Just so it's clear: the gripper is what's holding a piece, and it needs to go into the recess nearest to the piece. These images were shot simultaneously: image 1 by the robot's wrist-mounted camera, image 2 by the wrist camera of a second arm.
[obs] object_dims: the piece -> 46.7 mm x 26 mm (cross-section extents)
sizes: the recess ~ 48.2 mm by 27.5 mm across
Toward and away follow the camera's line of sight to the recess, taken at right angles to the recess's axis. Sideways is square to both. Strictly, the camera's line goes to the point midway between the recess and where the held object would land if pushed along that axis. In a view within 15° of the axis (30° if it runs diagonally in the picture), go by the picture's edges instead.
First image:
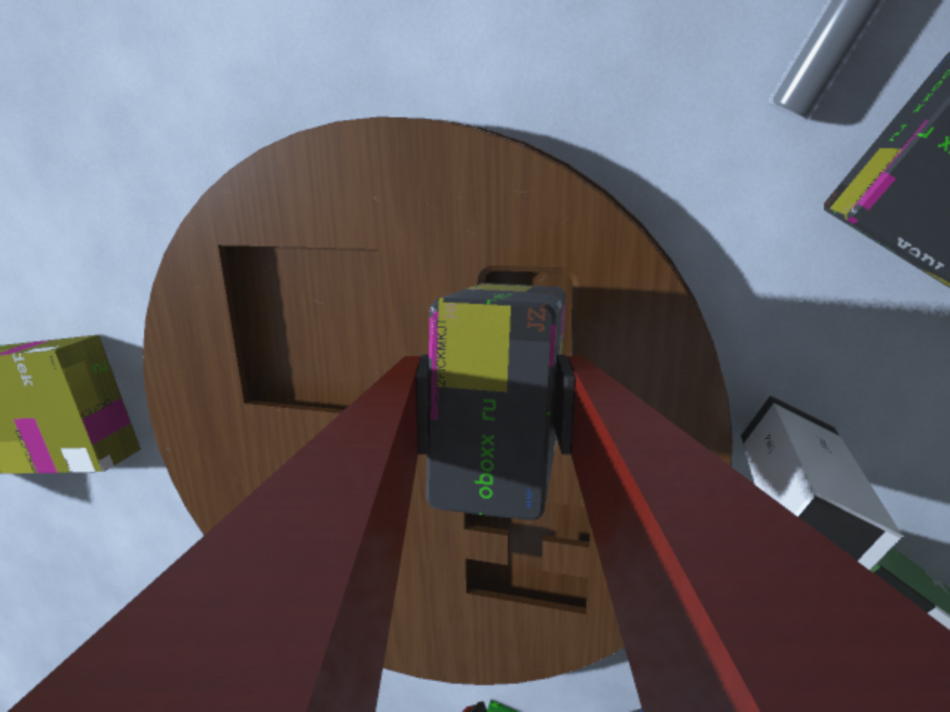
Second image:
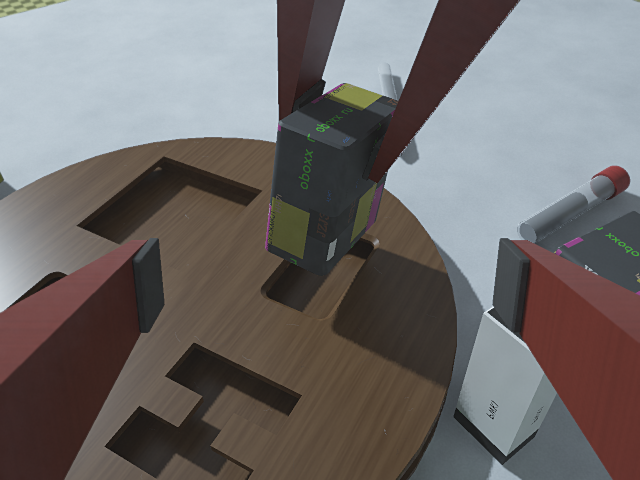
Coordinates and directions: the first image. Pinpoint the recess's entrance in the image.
x=526, y=347
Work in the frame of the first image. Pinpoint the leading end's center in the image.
x=516, y=364
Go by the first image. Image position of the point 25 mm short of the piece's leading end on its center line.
x=504, y=383
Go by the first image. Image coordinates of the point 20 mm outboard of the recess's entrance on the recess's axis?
x=513, y=369
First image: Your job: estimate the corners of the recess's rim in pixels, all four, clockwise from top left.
x=483, y=271, x=572, y=274, x=567, y=420, x=485, y=412
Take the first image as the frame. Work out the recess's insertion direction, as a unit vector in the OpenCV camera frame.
[0.26, -0.33, 0.91]
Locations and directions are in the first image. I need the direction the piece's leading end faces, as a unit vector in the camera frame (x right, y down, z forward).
[0.18, -0.18, 0.97]
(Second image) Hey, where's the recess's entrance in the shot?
x=322, y=265
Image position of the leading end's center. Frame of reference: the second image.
x=323, y=234
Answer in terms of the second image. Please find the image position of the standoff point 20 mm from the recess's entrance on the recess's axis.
x=321, y=229
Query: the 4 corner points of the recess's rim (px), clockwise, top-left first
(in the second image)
x=320, y=220, x=377, y=240, x=323, y=318, x=262, y=292
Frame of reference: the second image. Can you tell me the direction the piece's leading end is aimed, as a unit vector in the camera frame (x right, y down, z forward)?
[-0.13, 0.79, 0.60]
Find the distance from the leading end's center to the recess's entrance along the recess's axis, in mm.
17.3
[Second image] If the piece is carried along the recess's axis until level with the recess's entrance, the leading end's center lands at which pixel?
x=323, y=265
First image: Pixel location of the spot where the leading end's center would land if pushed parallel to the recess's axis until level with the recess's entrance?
x=527, y=346
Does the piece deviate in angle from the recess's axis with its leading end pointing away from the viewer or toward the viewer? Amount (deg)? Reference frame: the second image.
6.1° toward
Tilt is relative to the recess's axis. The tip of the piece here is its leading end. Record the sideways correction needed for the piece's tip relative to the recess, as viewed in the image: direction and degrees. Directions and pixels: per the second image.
Right, 8.6°
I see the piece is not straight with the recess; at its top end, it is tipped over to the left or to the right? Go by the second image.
It is tipped to the right.
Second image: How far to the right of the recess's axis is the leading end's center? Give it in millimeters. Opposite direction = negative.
0.5
